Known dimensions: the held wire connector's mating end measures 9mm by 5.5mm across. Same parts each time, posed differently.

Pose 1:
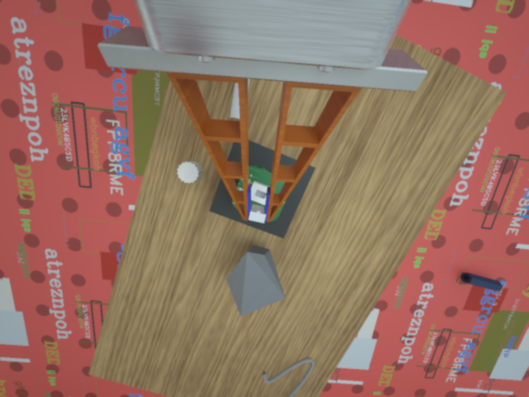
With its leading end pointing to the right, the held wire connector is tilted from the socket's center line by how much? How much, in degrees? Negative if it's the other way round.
0
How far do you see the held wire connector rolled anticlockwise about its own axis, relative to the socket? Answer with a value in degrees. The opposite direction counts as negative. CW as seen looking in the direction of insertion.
8
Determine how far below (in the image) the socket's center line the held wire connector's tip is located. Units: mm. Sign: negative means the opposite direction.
5.4
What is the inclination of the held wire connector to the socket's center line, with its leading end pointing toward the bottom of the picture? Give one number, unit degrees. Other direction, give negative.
0
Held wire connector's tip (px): (257, 208)
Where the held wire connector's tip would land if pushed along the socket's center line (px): (258, 200)

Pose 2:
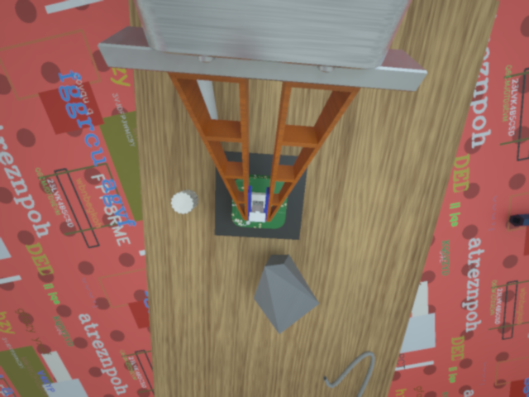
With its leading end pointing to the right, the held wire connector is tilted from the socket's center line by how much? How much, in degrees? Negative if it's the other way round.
0
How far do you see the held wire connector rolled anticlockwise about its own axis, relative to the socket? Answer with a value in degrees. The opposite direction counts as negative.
0
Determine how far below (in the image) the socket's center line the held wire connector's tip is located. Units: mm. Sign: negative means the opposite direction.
0.0
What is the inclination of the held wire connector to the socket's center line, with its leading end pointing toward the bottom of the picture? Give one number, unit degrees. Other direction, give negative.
0
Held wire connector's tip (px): (257, 208)
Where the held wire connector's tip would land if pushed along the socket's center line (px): (258, 204)

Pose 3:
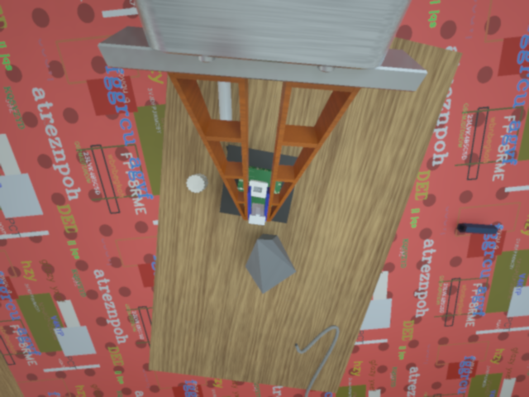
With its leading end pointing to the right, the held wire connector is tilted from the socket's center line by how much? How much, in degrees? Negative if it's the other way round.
1
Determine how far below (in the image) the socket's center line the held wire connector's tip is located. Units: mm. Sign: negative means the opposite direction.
0.4
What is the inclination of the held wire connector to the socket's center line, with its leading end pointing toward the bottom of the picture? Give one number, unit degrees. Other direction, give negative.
-10
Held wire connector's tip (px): (257, 206)
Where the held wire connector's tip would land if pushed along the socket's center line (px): (259, 189)

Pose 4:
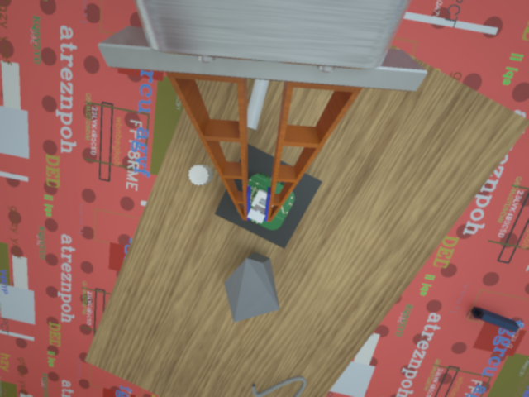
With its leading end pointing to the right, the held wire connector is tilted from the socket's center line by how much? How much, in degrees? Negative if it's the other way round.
2
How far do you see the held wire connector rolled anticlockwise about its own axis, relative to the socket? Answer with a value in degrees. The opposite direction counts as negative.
2
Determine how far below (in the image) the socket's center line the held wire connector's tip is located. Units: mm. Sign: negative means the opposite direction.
-0.9
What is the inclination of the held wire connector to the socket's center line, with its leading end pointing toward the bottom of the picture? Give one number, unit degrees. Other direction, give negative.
1
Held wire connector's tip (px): (259, 209)
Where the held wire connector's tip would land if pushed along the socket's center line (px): (262, 201)

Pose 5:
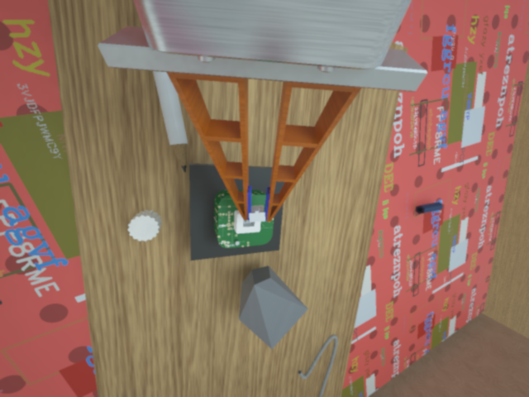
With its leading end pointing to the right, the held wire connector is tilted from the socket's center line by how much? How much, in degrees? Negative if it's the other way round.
20
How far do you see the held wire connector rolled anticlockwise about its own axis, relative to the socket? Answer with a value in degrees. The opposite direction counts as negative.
8
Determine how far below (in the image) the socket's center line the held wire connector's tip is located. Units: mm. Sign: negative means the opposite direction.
-12.2
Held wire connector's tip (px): (257, 208)
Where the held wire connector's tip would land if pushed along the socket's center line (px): (256, 207)

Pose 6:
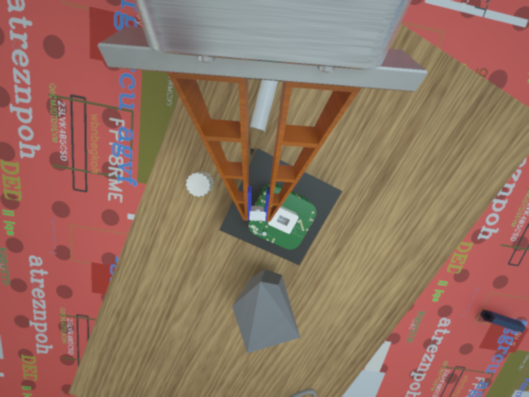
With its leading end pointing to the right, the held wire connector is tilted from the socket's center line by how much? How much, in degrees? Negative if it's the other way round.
-3
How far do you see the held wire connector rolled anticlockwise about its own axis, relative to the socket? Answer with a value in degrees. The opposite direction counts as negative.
22
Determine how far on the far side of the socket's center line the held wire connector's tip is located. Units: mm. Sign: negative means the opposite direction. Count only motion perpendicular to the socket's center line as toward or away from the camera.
-12.5
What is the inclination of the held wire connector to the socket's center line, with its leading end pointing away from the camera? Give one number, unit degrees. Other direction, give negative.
4
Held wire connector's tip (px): (257, 209)
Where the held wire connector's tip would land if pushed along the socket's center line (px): (257, 209)

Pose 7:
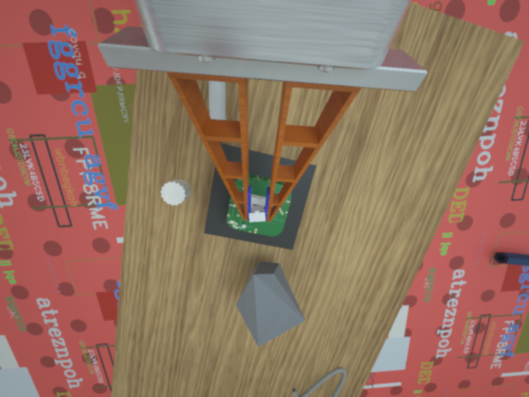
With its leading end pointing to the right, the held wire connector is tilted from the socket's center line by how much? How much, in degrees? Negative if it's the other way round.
1
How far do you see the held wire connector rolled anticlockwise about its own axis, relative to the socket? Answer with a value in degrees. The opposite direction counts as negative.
16
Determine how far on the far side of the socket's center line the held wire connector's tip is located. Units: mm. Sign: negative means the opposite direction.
-0.1
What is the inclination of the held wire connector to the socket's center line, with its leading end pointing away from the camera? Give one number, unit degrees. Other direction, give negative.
1
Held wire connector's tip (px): (257, 208)
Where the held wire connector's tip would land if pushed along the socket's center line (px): (257, 208)

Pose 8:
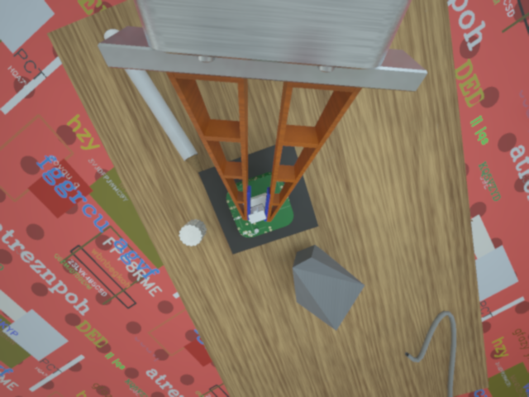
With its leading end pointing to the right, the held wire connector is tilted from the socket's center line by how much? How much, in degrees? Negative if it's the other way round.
0
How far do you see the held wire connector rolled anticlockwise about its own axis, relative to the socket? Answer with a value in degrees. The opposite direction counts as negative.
0
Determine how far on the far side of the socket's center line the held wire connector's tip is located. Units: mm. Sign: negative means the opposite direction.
0.0
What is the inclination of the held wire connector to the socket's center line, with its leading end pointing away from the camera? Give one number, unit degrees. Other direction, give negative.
0
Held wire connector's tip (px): (257, 208)
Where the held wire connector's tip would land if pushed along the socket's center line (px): (257, 208)
